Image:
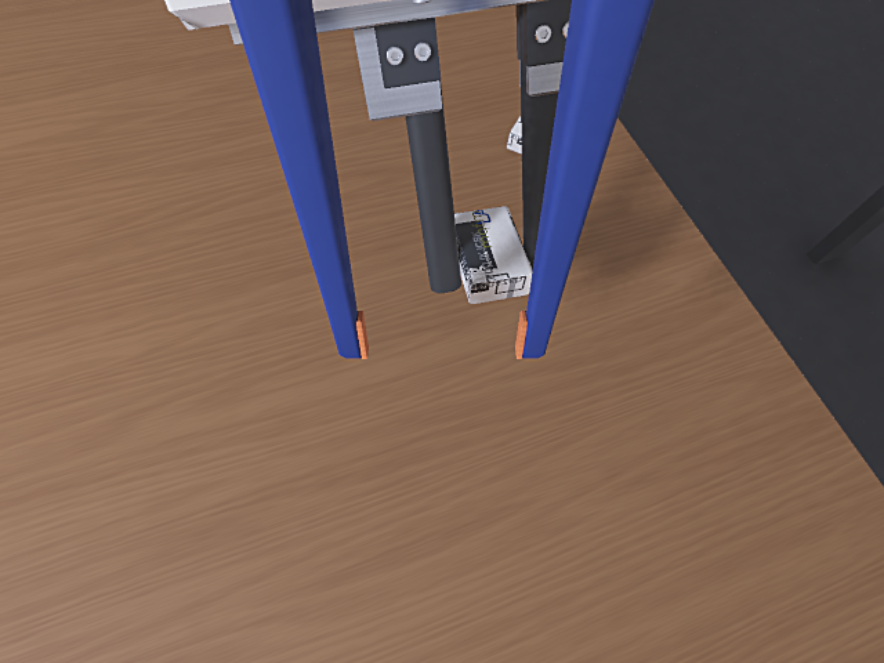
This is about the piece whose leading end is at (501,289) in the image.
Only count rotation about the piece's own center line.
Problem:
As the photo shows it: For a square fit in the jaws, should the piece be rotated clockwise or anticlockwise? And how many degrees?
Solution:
Anticlockwise, 4°

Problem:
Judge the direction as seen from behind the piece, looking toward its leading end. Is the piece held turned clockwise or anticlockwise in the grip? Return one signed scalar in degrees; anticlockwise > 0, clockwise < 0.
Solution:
4
